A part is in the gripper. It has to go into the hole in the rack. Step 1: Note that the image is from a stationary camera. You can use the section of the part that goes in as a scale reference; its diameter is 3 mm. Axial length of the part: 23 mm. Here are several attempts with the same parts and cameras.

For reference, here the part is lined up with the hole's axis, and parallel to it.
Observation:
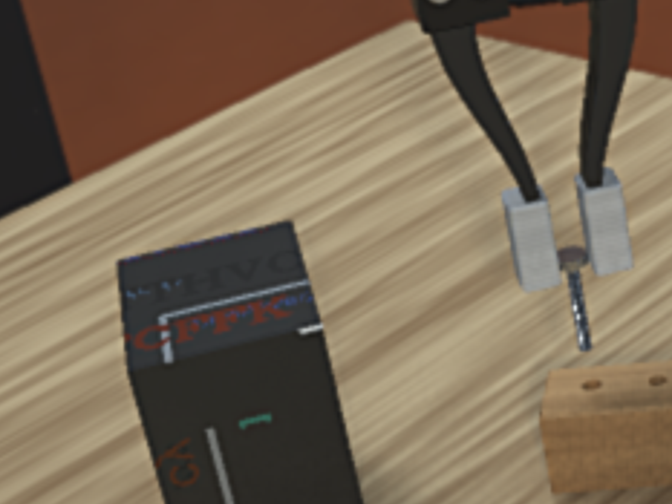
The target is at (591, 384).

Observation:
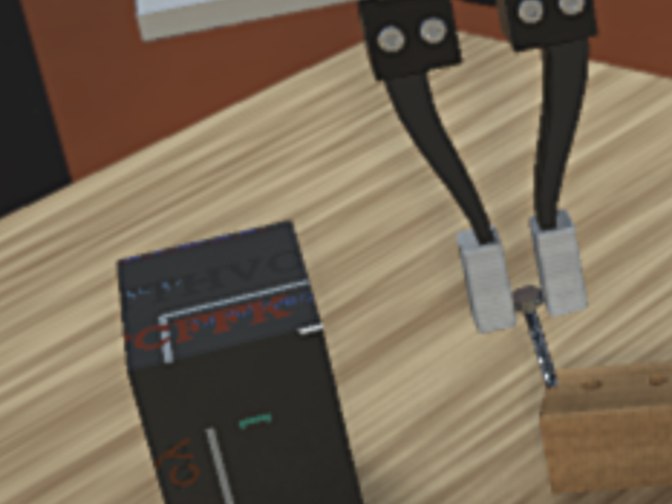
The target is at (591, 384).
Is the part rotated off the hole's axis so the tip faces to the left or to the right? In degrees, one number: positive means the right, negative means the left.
6

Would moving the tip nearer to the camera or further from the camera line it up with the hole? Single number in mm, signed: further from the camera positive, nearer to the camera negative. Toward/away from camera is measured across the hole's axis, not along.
-2.5
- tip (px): (552, 384)

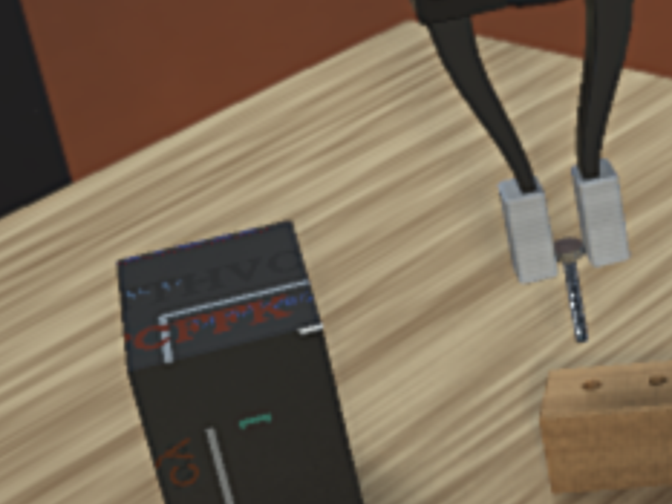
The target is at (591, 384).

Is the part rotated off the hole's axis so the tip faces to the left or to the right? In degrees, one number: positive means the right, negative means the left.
0

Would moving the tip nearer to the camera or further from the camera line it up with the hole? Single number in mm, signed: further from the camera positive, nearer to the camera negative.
-2.1
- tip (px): (582, 340)

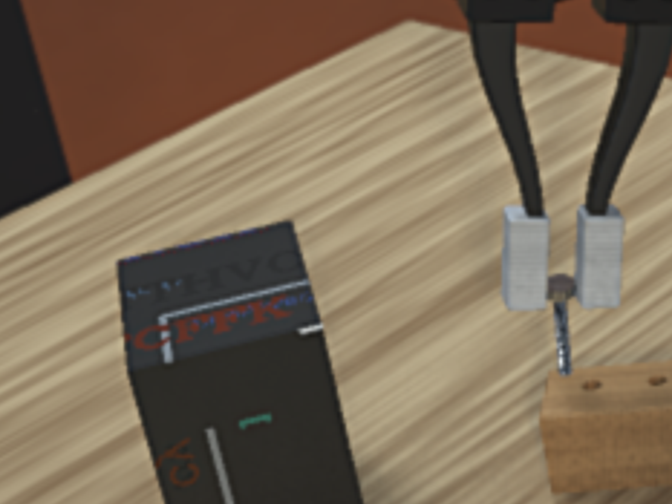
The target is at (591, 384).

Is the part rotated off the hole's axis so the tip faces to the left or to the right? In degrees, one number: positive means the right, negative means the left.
-4

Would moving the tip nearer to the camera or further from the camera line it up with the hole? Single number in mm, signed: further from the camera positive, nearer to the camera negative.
0.7
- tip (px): (565, 372)

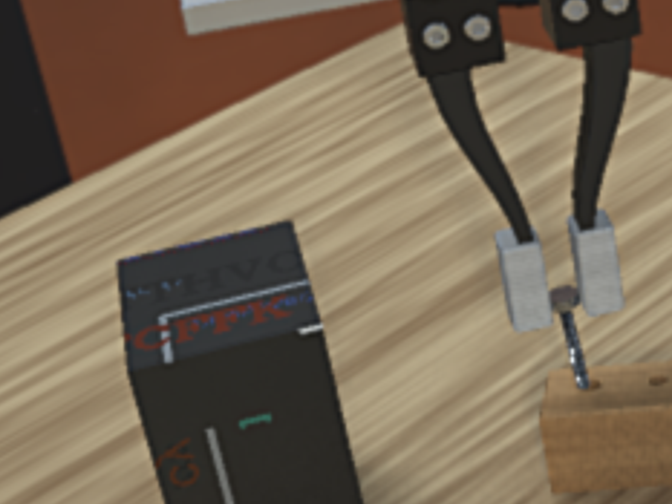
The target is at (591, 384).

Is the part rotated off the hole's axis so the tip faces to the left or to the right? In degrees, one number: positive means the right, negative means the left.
4

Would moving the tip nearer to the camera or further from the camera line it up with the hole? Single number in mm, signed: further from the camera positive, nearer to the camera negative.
0.4
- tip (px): (584, 386)

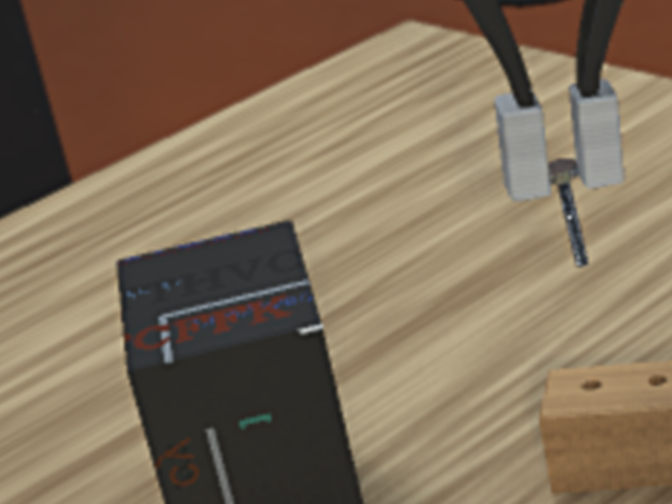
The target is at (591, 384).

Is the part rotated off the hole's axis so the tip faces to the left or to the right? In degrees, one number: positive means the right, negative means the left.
3

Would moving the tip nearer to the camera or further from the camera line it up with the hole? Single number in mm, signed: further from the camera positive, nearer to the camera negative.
-0.4
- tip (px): (582, 264)
